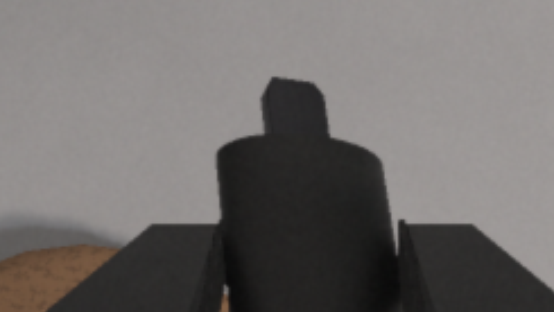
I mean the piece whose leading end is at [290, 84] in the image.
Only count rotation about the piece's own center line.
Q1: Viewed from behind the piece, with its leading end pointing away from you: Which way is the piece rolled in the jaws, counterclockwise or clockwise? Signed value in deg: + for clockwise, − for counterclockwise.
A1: 21
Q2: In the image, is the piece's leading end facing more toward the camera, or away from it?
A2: Away
